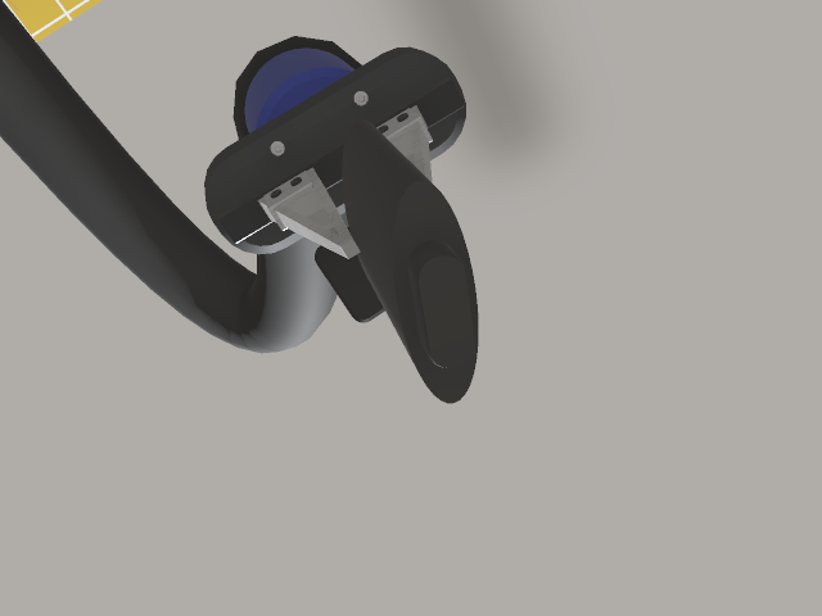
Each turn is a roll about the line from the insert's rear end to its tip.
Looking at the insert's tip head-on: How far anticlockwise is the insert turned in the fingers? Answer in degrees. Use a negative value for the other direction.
-19
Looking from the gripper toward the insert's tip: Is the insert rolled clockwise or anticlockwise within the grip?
Anticlockwise
